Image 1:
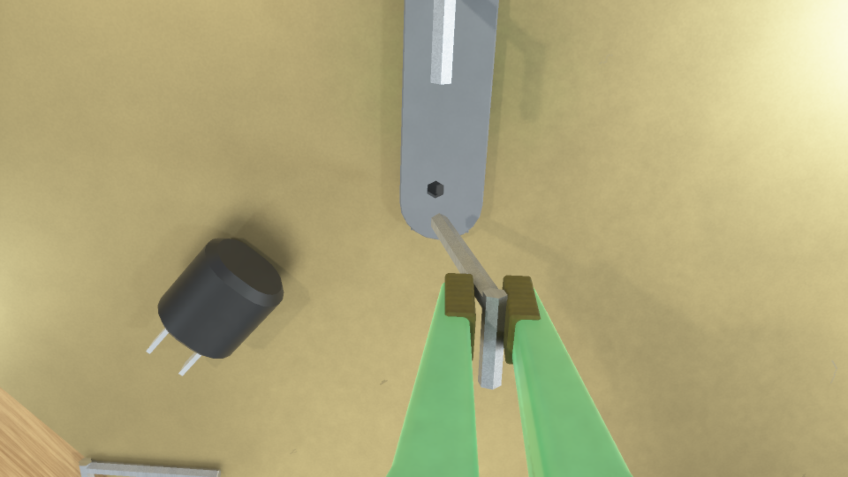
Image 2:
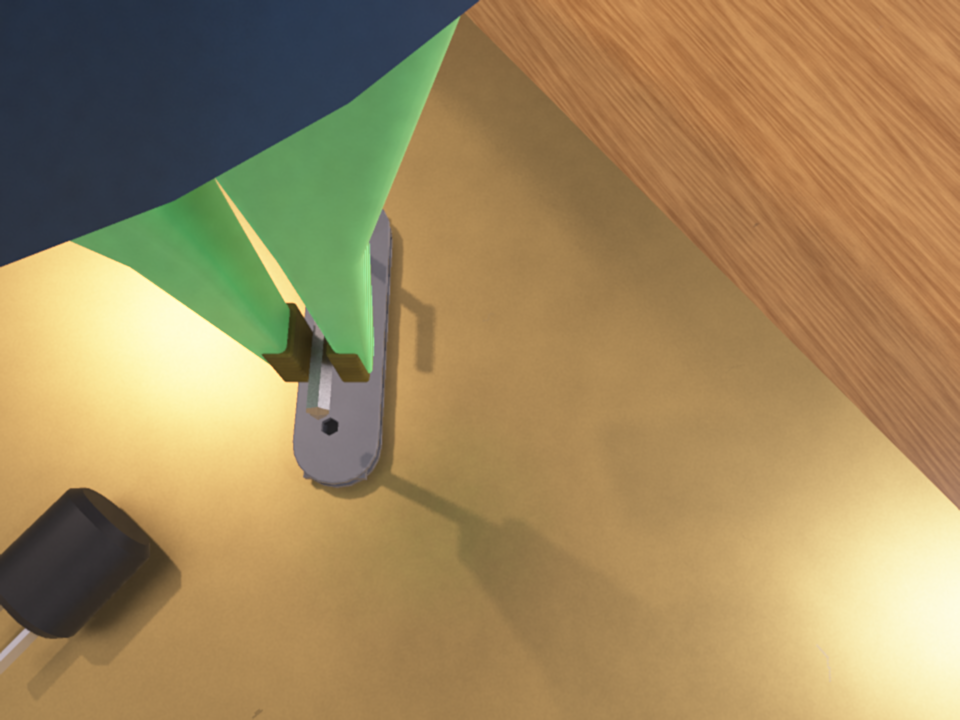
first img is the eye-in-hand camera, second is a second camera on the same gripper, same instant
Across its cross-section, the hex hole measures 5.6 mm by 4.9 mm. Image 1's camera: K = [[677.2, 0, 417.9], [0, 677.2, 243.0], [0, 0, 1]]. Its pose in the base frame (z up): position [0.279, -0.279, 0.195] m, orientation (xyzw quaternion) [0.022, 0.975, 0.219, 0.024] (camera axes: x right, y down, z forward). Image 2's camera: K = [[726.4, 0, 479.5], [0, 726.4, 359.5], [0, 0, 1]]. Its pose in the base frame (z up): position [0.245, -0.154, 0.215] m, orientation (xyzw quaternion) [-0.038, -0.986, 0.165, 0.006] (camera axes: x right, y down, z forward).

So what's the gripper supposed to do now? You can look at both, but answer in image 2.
Swing the gripped Allen key's rear end 13 deg to the left and 5 deg toward the bottom of the picture, pivoting on its tip. Shift the gripped Allen key 1.2 mm to the left and 1.1 mm toward the top of the picture. Then guide it straight in.
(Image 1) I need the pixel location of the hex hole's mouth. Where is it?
x=435, y=189
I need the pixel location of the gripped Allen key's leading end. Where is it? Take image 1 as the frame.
x=438, y=221
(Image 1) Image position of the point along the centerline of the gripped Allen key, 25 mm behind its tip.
x=461, y=255
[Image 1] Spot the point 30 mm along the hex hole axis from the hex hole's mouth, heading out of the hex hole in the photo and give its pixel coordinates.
x=433, y=231
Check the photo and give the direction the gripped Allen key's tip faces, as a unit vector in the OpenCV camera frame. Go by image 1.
[-0.19, -0.35, 0.92]
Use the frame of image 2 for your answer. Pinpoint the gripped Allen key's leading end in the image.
x=318, y=411
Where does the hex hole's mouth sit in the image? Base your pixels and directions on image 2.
x=329, y=426
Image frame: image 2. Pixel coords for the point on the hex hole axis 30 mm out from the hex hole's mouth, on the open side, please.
x=306, y=398
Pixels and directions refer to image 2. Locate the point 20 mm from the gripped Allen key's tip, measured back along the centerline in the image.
x=320, y=383
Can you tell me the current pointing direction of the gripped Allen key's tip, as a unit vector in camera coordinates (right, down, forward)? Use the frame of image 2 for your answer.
[-0.22, 0.39, 0.89]
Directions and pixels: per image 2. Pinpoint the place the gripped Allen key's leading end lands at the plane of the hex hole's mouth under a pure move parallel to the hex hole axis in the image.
x=333, y=430
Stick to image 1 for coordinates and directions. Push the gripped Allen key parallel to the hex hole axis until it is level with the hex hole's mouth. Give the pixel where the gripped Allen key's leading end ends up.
x=439, y=193
